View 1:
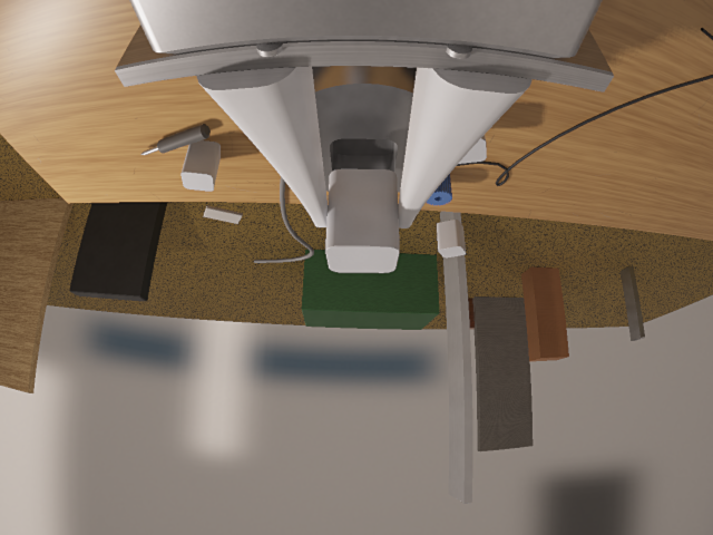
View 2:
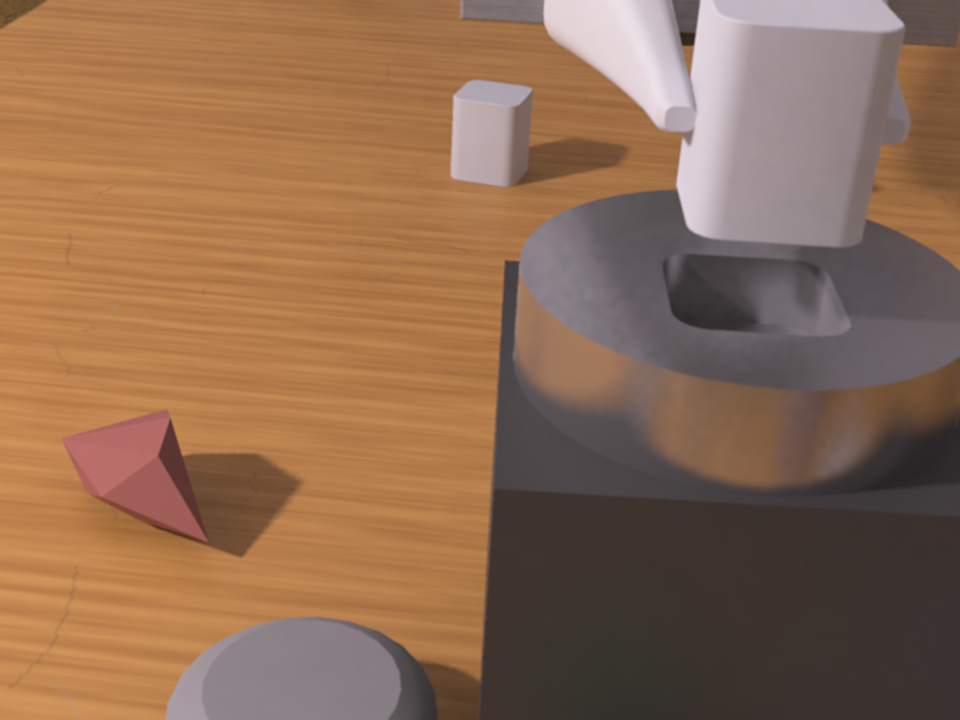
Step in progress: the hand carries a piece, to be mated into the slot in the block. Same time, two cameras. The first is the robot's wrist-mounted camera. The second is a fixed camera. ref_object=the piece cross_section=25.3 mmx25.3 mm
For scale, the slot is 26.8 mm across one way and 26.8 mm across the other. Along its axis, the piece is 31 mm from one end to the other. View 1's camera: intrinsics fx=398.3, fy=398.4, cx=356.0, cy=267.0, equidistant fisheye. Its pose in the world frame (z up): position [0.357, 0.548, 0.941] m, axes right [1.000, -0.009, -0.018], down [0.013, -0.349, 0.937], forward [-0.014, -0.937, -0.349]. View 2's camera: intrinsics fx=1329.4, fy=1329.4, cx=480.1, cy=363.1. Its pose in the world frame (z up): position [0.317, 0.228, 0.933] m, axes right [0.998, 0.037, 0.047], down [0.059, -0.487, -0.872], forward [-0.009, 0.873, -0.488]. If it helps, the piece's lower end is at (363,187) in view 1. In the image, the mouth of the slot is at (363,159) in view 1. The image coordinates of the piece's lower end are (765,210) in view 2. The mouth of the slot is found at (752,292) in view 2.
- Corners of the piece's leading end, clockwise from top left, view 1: (328,168), (397,169), (392,203), (332,203)
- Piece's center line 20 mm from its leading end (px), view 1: (362,233)
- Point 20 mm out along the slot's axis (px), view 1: (363,201)
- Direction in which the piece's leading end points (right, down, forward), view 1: [0.01, -0.94, 0.35]
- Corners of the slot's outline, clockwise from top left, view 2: (659,252), (822,261), (857,338), (674,327)
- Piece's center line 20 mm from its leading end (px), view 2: (787,80)
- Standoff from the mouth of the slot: 13.6 mm
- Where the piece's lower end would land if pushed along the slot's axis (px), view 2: (752,292)
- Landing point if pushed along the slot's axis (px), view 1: (363,159)
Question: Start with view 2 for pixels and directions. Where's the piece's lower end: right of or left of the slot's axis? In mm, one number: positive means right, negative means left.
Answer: -0.1
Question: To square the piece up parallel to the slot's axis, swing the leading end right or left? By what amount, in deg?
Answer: 0 degrees
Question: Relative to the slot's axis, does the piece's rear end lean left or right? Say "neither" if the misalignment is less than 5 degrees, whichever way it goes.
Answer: neither
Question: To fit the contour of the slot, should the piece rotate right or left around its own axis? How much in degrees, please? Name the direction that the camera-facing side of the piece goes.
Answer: 0 degrees
